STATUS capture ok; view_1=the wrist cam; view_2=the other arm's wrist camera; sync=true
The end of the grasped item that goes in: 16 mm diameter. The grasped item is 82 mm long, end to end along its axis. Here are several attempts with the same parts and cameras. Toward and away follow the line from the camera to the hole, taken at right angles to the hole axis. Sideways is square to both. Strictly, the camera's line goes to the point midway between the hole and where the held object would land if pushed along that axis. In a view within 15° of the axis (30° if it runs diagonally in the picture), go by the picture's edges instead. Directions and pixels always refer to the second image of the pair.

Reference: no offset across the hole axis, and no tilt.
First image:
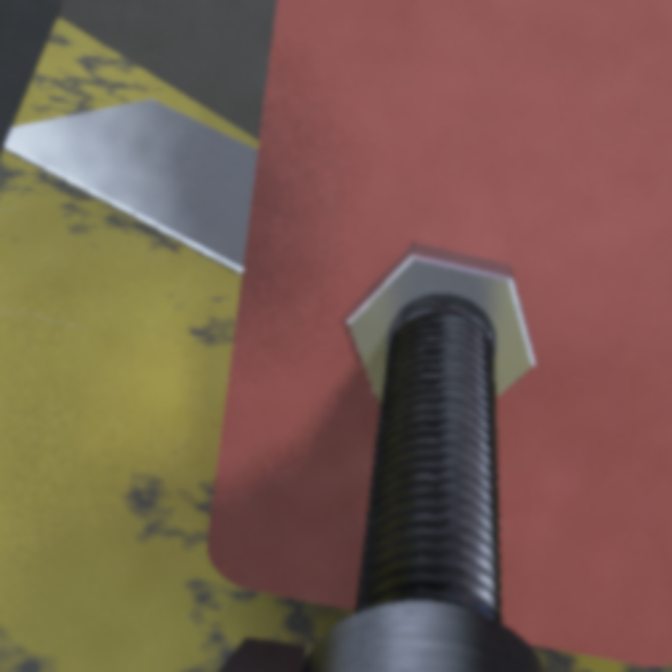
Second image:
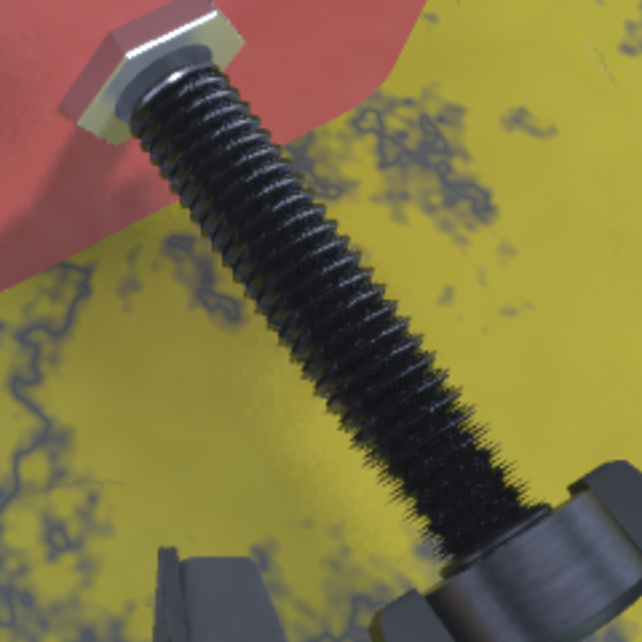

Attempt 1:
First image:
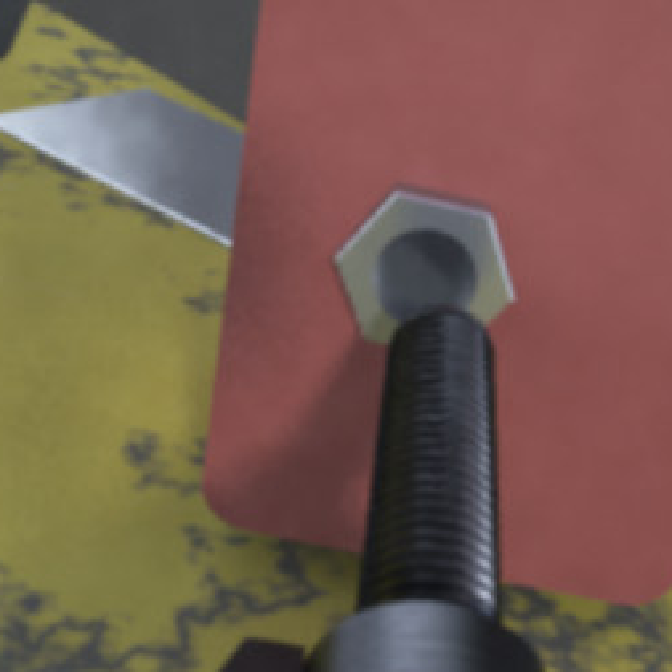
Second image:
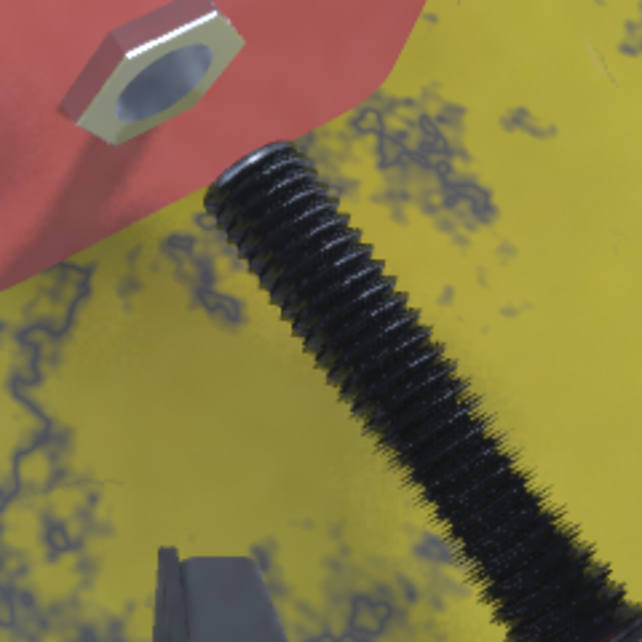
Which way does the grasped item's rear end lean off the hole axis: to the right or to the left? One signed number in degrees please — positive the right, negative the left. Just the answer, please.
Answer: -1
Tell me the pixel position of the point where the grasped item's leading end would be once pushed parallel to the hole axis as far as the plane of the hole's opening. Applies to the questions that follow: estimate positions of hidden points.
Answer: (182, 84)

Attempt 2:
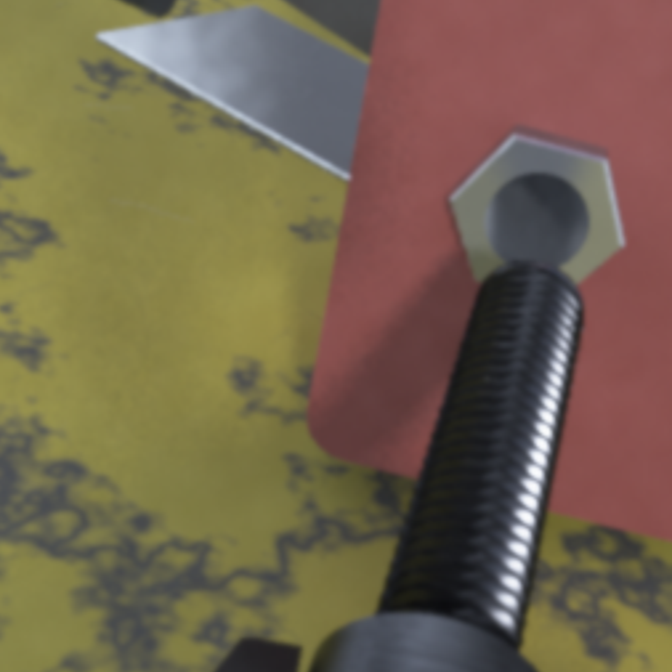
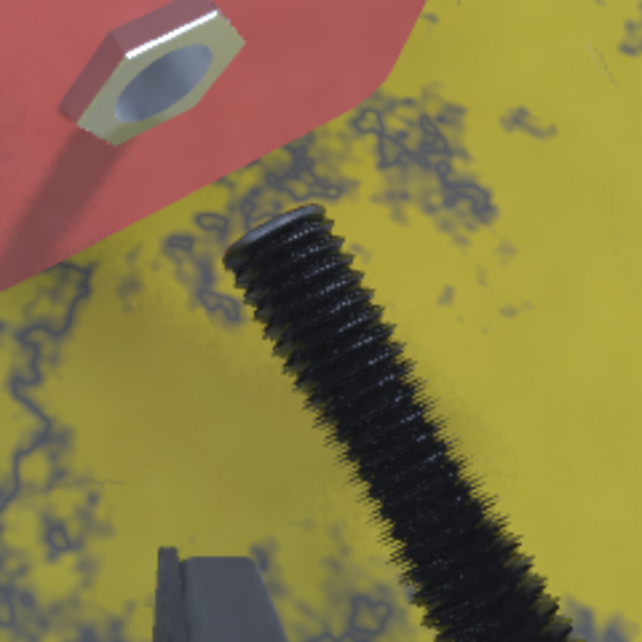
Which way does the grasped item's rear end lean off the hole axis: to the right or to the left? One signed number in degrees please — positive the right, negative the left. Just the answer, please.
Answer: -6
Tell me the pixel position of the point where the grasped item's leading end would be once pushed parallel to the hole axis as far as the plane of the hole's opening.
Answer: (163, 84)

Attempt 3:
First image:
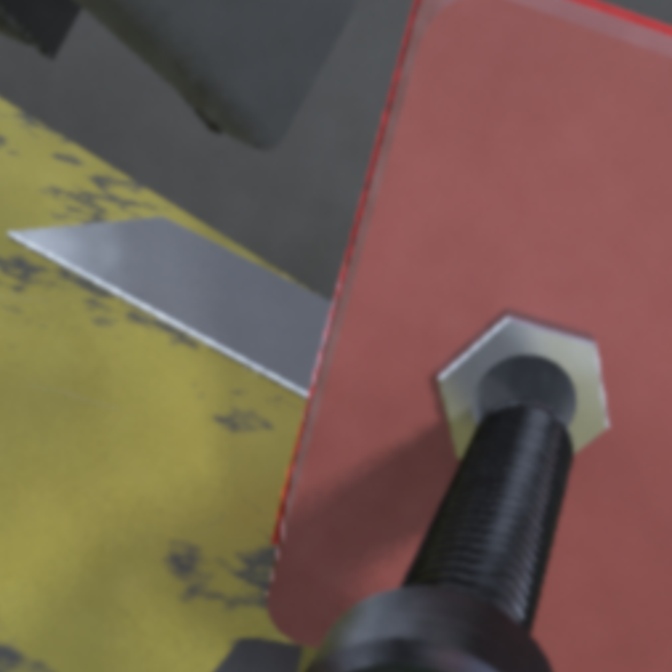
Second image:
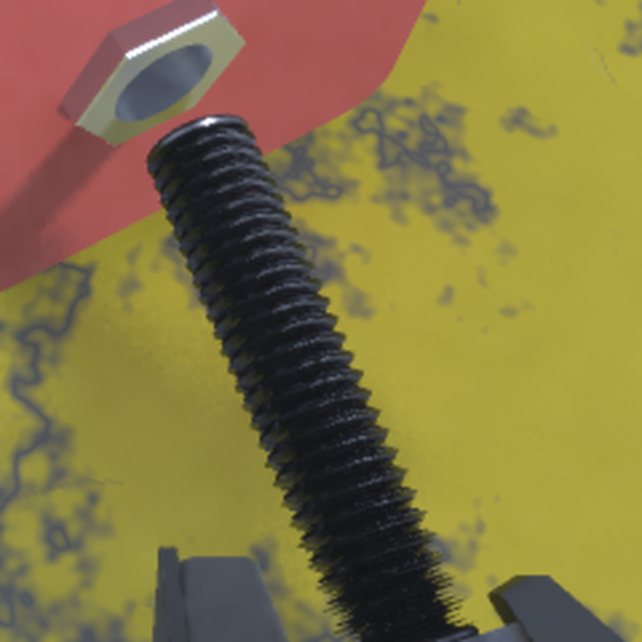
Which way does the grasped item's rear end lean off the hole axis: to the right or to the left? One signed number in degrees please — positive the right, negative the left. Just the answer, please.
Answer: -11
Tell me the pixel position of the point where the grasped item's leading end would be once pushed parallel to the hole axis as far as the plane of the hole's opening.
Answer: (162, 96)
